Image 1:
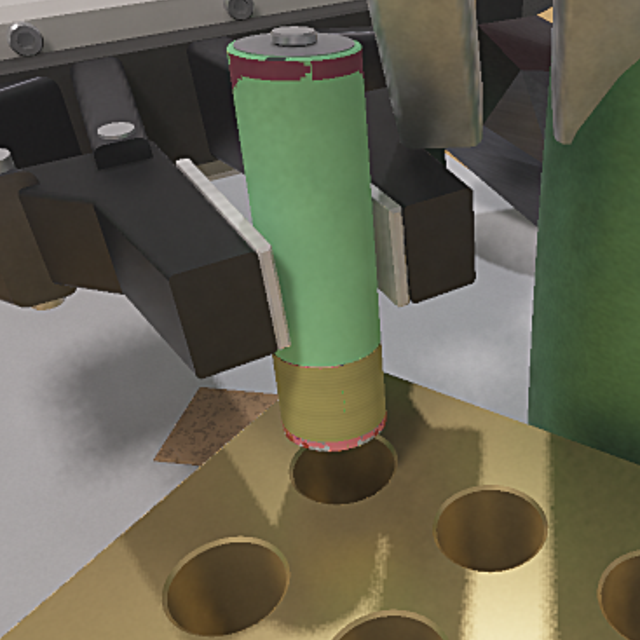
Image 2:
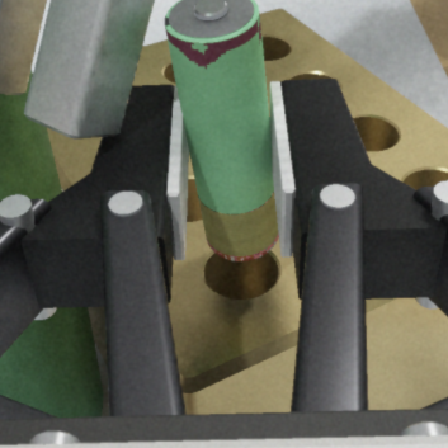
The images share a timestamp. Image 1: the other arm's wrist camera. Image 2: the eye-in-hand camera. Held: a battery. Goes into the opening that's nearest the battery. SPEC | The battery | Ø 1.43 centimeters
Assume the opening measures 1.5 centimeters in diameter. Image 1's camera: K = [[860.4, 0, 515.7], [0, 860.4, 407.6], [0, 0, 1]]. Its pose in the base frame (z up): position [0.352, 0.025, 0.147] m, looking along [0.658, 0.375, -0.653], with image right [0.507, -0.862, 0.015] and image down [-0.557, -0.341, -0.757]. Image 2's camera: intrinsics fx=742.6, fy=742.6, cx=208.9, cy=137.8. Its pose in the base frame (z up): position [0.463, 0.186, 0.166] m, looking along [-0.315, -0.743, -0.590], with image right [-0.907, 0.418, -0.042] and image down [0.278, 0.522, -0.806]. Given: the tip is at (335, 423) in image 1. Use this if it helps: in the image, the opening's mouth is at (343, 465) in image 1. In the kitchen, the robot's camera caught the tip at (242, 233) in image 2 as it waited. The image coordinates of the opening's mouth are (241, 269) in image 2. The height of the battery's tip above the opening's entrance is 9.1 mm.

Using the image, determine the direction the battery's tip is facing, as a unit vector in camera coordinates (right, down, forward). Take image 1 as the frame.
[-0.03, 0.83, 0.55]

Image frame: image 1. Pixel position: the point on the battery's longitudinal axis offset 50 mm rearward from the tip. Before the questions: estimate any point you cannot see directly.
(294, 43)

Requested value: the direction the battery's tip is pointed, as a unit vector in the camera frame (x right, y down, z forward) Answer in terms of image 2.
[0.12, 0.74, 0.66]

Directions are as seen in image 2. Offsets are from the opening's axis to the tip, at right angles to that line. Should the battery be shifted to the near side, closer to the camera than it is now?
Yes

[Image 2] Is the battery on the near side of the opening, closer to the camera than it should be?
No

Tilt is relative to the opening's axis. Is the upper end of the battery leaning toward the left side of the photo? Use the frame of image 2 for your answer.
Yes

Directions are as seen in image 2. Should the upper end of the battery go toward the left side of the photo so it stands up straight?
No

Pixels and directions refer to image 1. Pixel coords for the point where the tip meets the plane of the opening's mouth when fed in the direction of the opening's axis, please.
(342, 469)

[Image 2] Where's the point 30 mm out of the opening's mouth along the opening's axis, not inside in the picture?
(238, 149)

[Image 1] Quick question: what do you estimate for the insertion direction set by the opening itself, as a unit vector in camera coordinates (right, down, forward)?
[-0.02, 0.76, 0.65]

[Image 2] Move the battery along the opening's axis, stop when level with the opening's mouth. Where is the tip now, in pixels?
(243, 266)

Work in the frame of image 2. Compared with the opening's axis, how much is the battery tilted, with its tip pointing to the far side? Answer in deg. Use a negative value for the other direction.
+5.7

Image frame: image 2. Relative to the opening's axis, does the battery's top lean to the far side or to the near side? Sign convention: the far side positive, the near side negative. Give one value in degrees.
-5.7

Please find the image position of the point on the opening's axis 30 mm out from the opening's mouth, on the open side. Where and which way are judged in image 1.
(316, 294)

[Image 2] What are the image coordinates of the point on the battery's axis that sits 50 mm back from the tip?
(211, 12)

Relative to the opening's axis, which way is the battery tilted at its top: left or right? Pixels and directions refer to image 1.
right

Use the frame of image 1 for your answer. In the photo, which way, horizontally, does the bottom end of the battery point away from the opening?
Left
